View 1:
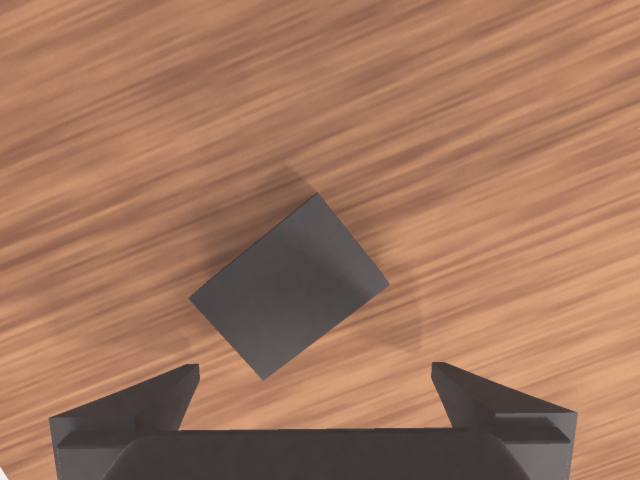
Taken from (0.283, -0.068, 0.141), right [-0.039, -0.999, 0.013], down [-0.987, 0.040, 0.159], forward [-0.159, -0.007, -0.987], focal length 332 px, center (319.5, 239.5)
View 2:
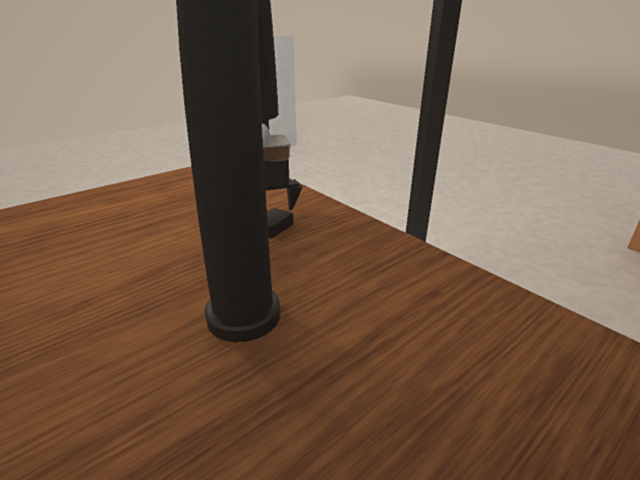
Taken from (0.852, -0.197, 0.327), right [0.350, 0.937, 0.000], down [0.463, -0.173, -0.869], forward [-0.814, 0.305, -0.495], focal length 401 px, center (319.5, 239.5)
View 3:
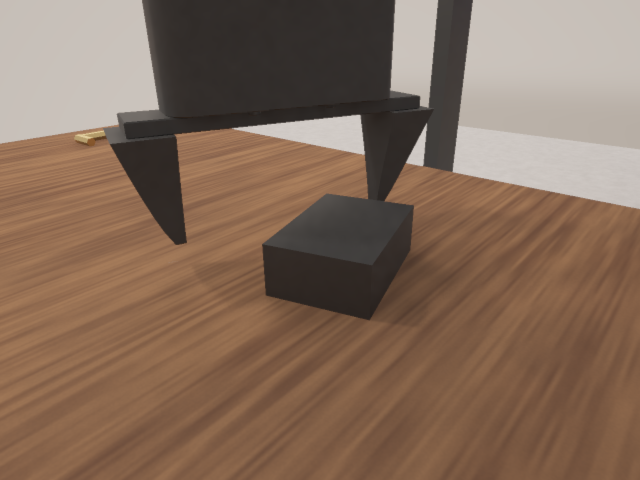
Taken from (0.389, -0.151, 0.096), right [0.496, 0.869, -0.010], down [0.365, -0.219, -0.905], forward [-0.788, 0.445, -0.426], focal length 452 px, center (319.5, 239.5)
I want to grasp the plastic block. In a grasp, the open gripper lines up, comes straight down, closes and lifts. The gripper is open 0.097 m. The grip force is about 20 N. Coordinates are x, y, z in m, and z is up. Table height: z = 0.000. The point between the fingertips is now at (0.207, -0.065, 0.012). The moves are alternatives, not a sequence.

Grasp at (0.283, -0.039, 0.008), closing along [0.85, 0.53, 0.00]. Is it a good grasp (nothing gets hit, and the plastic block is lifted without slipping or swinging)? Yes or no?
No

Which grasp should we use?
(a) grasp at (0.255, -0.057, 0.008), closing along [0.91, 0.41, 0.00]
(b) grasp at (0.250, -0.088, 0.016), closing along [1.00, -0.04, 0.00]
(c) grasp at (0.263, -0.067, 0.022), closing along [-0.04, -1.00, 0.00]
(a)

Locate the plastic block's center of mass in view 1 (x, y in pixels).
(291, 282)

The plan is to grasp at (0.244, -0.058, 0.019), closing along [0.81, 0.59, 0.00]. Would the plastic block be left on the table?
No.

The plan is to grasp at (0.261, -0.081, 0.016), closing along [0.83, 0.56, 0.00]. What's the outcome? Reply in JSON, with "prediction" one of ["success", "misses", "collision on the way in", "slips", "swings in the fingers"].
{"prediction": "success"}

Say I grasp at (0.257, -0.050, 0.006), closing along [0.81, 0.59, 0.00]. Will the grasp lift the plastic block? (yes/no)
yes
